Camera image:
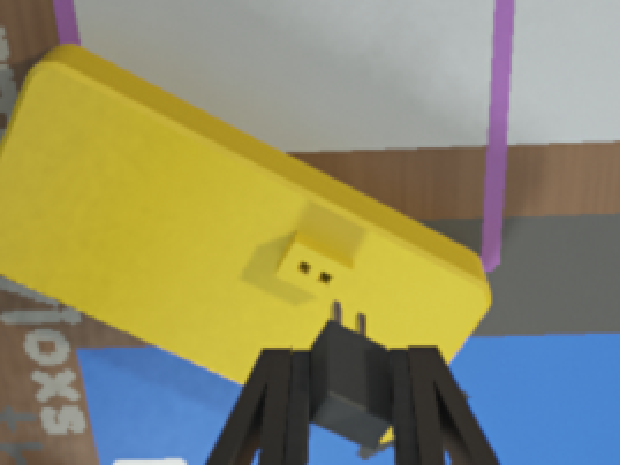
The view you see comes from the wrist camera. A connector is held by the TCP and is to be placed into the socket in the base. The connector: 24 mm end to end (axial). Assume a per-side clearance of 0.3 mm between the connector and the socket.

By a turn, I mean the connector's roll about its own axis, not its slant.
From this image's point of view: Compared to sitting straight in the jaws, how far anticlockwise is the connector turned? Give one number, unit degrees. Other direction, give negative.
-31
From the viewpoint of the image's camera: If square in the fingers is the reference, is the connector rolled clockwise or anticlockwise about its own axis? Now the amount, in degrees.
clockwise, 31 degrees
